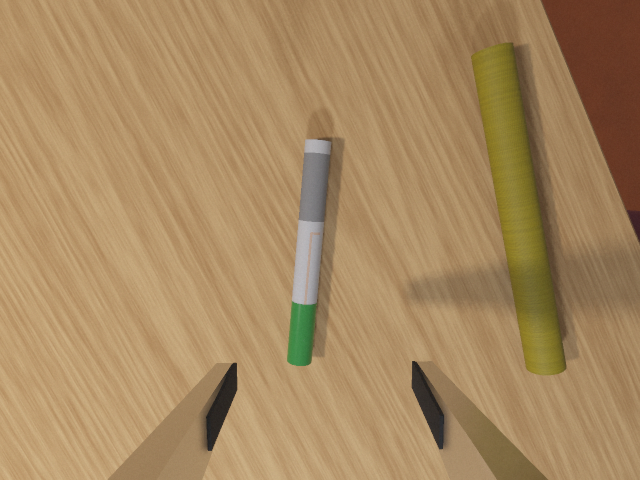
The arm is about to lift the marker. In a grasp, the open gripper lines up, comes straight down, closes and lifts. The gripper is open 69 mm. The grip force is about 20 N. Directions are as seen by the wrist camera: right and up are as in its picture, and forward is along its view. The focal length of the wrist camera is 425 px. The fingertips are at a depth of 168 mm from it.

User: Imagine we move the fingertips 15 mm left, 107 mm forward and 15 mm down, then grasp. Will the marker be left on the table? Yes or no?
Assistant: No

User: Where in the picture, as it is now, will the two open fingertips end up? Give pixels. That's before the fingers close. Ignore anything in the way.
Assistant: (246, 346) and (352, 345)

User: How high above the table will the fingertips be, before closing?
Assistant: 7 mm

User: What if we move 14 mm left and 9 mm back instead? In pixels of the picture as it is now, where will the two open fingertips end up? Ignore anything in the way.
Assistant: (195, 383) and (379, 382)

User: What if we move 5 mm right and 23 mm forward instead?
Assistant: (258, 359) and (412, 358)

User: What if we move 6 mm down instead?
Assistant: (237, 391) and (411, 390)

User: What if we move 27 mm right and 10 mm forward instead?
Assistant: (306, 368) and (471, 366)

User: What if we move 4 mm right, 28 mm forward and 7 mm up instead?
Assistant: (256, 341) and (406, 340)

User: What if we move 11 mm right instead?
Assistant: (265, 376) and (440, 374)

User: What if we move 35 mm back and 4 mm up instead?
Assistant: (215, 397) and (435, 395)
